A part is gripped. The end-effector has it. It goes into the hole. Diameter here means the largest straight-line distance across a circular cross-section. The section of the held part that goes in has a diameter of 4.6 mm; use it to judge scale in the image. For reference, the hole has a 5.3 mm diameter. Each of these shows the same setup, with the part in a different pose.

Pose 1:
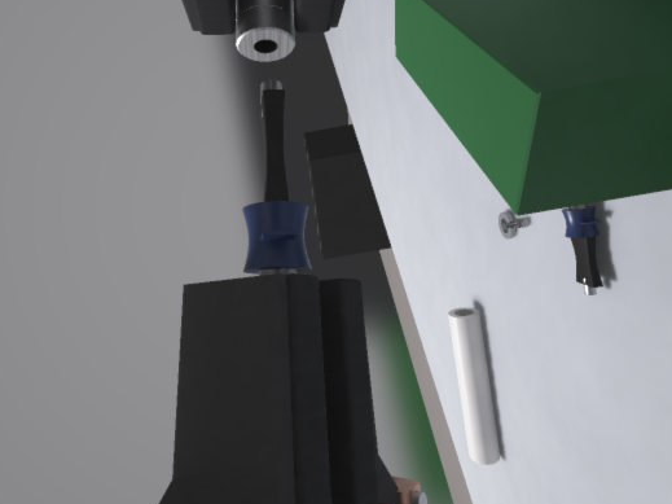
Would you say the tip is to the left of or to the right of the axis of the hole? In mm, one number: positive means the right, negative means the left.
0.9
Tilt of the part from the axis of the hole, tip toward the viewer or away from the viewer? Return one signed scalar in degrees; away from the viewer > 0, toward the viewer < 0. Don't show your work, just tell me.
0

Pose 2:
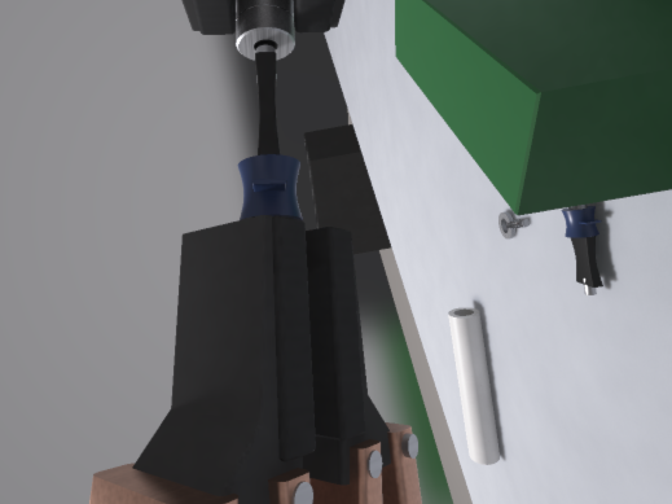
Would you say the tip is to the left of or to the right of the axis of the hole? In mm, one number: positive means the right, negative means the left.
-0.1
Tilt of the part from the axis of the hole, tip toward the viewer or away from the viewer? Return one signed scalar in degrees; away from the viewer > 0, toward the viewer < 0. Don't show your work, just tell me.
0
